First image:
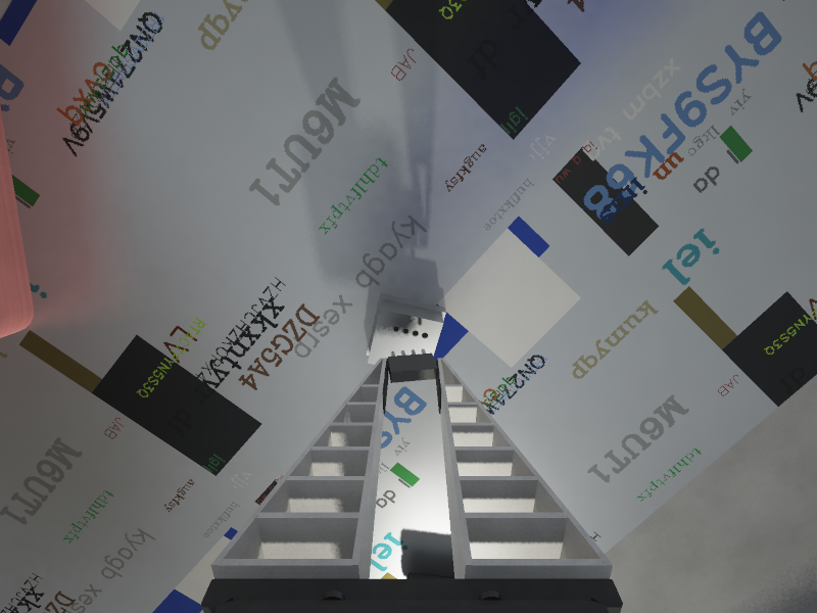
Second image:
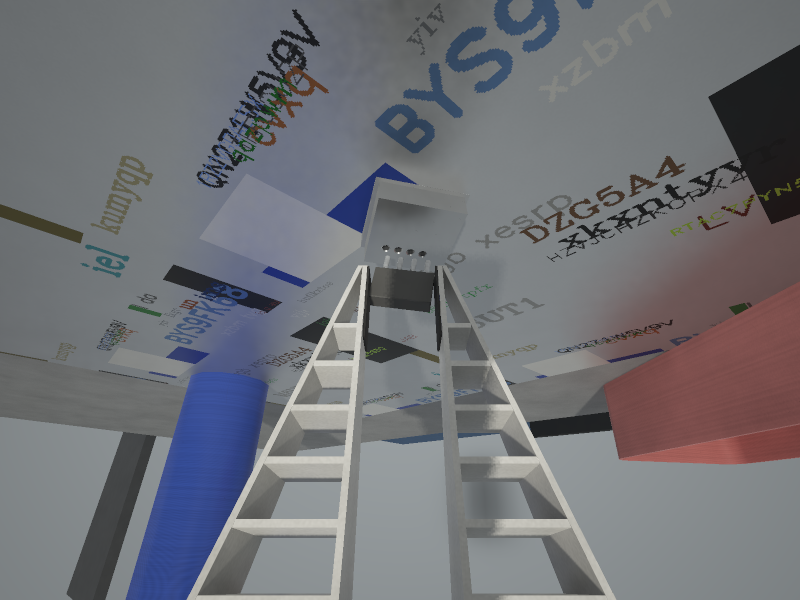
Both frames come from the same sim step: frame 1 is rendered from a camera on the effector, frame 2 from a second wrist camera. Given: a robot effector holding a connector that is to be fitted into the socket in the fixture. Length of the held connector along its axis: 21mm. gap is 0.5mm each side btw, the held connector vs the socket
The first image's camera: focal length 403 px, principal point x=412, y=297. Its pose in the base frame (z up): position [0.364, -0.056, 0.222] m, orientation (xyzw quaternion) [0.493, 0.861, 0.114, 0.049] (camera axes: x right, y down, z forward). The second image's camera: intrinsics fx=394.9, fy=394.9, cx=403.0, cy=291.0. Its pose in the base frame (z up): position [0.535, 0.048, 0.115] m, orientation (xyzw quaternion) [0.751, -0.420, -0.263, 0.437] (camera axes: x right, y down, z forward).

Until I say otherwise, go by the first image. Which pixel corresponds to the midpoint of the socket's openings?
x=410, y=332
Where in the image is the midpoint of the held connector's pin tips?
x=407, y=351
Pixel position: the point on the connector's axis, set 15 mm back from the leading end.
x=412, y=368
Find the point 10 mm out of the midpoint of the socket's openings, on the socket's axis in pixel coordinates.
x=410, y=342
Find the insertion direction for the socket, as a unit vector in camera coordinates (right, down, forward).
[0.01, -0.41, 0.91]
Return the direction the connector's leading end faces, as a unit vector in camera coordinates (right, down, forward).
[-0.14, -0.39, 0.91]
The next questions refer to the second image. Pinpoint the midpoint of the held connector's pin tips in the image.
x=407, y=259
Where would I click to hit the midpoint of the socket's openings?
x=404, y=251
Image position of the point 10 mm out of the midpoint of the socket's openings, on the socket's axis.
x=404, y=269
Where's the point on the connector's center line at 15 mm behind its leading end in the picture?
x=402, y=290
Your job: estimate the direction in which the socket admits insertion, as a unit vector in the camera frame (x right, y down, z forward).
[-0.01, -0.78, 0.63]
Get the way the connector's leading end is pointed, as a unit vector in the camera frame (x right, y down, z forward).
[0.14, -0.78, 0.61]
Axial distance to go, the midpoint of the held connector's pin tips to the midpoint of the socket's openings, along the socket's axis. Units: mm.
9.8 mm
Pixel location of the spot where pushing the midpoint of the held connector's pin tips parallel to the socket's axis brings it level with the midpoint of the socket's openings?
x=407, y=241
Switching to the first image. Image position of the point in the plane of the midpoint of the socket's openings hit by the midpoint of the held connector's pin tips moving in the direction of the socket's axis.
x=408, y=341
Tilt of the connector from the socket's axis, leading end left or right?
Left
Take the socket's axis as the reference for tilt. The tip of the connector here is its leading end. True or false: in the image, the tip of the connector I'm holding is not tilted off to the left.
False
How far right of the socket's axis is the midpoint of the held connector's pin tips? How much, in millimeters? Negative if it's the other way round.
-0.9
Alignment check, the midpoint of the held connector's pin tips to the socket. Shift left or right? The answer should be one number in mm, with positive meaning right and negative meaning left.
0.9
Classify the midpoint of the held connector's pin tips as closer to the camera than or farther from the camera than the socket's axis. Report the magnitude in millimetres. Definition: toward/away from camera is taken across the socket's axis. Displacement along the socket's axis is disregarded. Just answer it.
5.5 mm farther
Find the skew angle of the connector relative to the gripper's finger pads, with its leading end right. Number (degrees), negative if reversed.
-8
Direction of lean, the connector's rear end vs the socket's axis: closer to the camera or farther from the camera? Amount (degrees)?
1° closer
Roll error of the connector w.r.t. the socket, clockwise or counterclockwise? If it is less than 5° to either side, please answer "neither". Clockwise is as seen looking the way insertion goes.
Counterclockwise
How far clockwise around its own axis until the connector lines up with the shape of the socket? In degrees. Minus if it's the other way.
14
